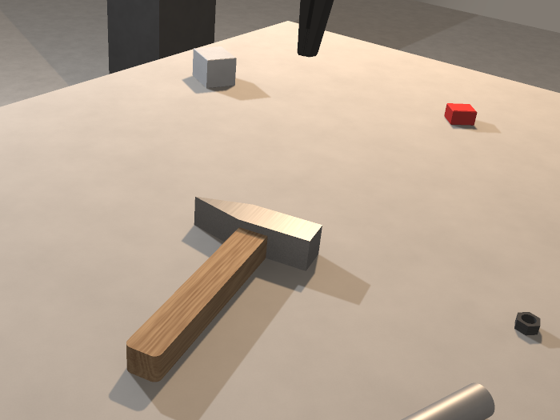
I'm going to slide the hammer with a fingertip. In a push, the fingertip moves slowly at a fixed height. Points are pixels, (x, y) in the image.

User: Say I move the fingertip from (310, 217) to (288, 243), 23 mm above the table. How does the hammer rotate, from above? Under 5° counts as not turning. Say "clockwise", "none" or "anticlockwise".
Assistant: clockwise
